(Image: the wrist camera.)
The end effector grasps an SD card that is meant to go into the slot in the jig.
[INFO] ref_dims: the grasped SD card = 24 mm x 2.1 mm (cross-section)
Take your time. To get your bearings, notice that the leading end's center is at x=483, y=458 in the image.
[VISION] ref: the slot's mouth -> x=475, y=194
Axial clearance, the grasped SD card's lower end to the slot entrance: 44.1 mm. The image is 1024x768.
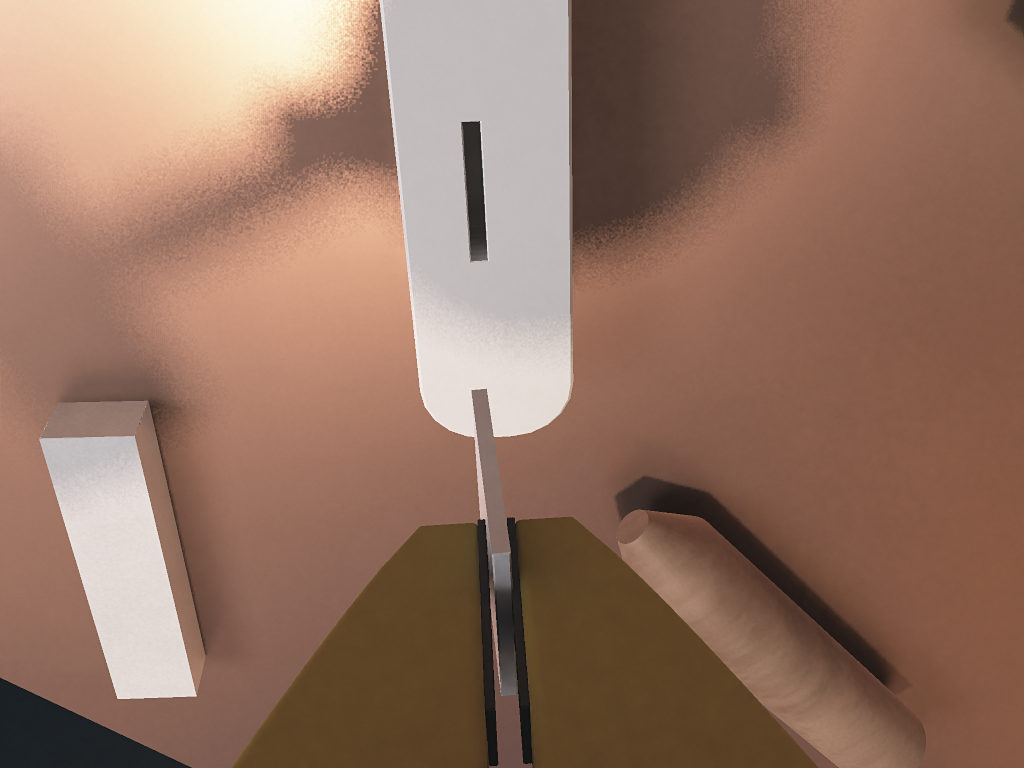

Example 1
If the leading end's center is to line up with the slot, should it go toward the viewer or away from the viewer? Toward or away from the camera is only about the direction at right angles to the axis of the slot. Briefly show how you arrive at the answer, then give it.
Leading end at x=483, y=458, slot at x=475, y=194
Gap along the axis ≈ 44.1 mm
Pushed straight in, it lands at x=475, y=299
Its miss has a component of 104.6 px away from the viewer
Scale that way ≈ 5.29 px/mm
Offset = 104.6 / 5.29 = 19.8 mm
So: toward
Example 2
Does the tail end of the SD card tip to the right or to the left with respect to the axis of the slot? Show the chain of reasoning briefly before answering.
Leading end at x=483, y=458
30 mm back along its center line: x=504, y=616
If it were straight, that would be at x=491, y=617
The difference has a component of 13.0 px to the right
At about 8.47 px/mm, that's 13.0 / 8.47 = 1.5 mm
Its tail end leans asin(1.5 / 30) = 3° that way, so its leading end points to the left
So: right
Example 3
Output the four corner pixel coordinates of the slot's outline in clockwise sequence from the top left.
x=462, y=122, x=480, y=121, x=487, y=260, x=471, y=261
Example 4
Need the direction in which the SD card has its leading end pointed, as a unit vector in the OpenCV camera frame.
[-0.10, -0.57, 0.82]
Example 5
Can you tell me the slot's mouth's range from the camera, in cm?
18.0 cm
